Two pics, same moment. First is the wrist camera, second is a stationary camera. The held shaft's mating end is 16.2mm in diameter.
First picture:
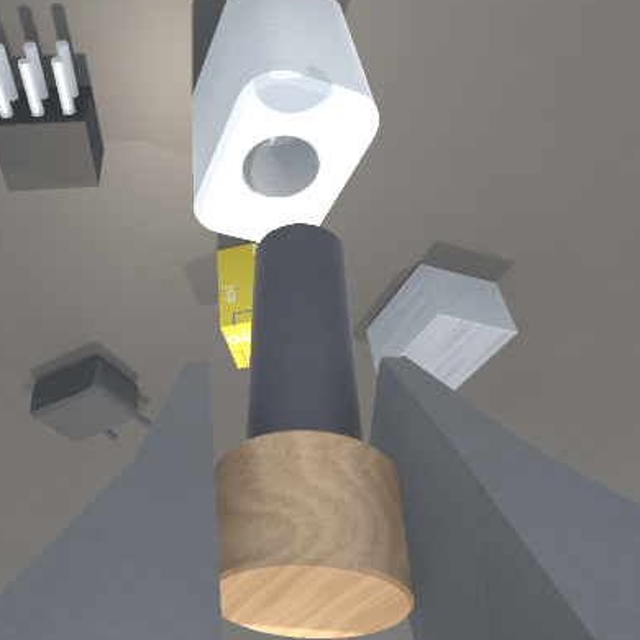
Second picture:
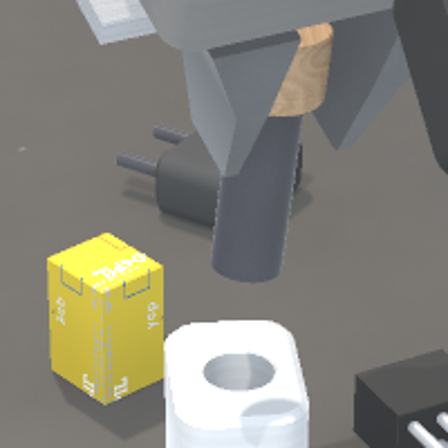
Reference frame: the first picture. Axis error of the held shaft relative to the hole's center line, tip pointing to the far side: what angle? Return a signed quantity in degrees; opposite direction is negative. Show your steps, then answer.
If it were straight, the held shaft would be seen about 46° from end-on
It's seen about 43° from end-on
Its tail end leans 46 - 43 = 3° to the near side, so its tip points to the far side
Final answer: 3

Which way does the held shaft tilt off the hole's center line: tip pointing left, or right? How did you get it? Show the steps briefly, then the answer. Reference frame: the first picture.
Tip at (299,257)
50 mm back along its center line: (305,527)
If it were straight, that would be at (345,534)
The difference has a component of 37.8 px left
At about 7.91 px/mm, that's 37.8 / 7.91 = 4.8 mm
Its tail end leans asin(4.8 / 50) = 6° that way, so its tip points right
Final answer: Right

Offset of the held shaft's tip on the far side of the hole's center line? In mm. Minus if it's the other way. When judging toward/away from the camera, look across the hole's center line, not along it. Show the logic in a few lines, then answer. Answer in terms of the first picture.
The first picture: tip at (299,257), hole at (281,169)
The second picture: tip at (246,264), hole at (239,369)
Let g be the gap along the axis, d the offset away from the first picture's camera, and s the offset to the right in the first picture
s ≈ 0.8 mm
In the first picture it looks 16.0 mm out along the axis: 0.62 g + 0.79 d = 16.0
In the second picture it looks 23.6 mm out along the axis: 0.84 g + 0.43 d - 0.33 s = 23.6
Solving: g = 30.2 mm, d = -3.4 mm
Final answer: -3.4
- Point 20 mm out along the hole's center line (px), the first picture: (291,233)
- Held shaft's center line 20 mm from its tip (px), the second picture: (256,185)
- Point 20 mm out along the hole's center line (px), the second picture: (239,295)
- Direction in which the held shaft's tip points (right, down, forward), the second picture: [-0.08, 0.81, 0.58]
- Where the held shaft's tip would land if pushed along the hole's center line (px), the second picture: (245,377)
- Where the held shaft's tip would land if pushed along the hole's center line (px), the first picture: (282,156)

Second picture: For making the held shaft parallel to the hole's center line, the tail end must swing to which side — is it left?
Yes

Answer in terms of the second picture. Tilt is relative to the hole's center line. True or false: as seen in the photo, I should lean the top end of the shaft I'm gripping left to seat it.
True
